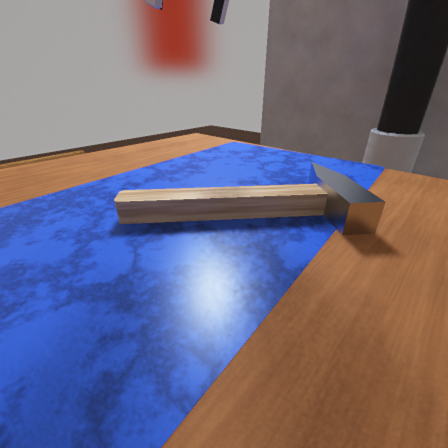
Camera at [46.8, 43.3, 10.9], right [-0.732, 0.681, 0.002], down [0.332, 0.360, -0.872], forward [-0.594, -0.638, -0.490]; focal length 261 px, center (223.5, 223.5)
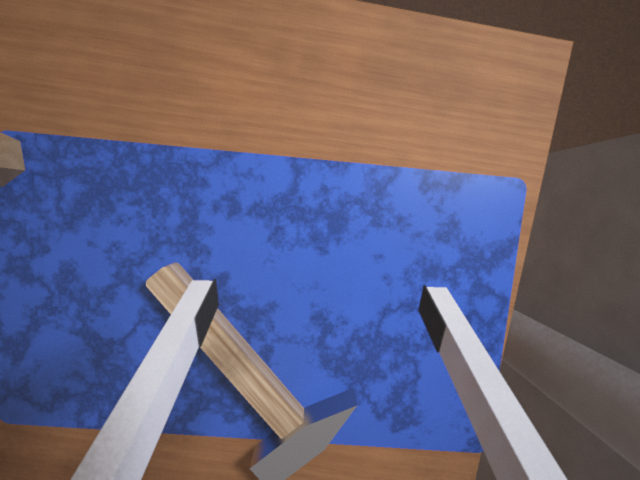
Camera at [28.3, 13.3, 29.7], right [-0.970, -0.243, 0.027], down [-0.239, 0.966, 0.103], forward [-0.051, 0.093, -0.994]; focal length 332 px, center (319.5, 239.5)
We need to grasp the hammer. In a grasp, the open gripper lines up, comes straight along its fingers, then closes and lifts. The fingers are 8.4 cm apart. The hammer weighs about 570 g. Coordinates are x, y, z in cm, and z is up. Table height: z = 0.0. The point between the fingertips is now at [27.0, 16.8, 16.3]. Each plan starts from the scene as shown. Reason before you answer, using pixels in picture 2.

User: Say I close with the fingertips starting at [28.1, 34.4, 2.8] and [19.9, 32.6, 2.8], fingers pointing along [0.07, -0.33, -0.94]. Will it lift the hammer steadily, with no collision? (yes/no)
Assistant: Open fingertips: [254, 443] and [351, 445]
Their height above the table: 2.8 cm
Way in: clear.
The fingers overlap it by 0.3 cm from their tips.
They meet a corner or a slope.
That's too steep for friction to hold.
Answer: no

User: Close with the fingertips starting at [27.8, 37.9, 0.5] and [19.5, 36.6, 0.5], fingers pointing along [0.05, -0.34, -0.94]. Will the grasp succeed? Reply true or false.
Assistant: Open fingertips: [252, 461] and [341, 466]
Their height above the table: 0.5 cm
Way in: clear.
The fingers overlap it by 2.4 cm from their tips.
They meet a corner or a slope.
That's too steep for friction to hold.
Answer: false
